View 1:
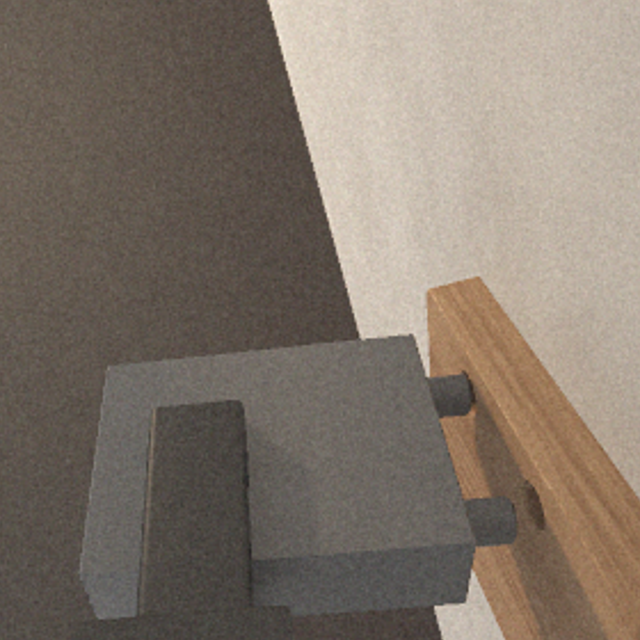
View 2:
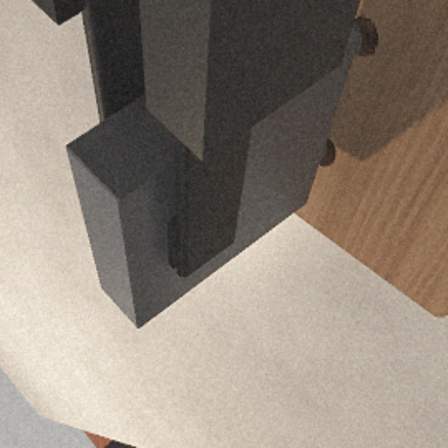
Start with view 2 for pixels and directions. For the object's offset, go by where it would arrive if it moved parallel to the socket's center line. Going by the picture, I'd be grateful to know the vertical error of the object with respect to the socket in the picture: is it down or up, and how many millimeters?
Up, 2.3 mm

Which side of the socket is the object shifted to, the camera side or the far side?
The camera side, 1.4 mm.

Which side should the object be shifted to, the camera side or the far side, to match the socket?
The far side, 1.4 mm.

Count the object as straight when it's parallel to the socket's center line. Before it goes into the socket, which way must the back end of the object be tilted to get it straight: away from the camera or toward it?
The back end must be tilted 8° toward the camera.

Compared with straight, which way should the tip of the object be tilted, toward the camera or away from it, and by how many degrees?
Away from the camera, 8°

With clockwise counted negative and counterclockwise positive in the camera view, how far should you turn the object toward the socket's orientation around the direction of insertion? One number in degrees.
+2°

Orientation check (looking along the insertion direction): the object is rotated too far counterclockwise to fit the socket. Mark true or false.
False

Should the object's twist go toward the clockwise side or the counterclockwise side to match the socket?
counterclockwise
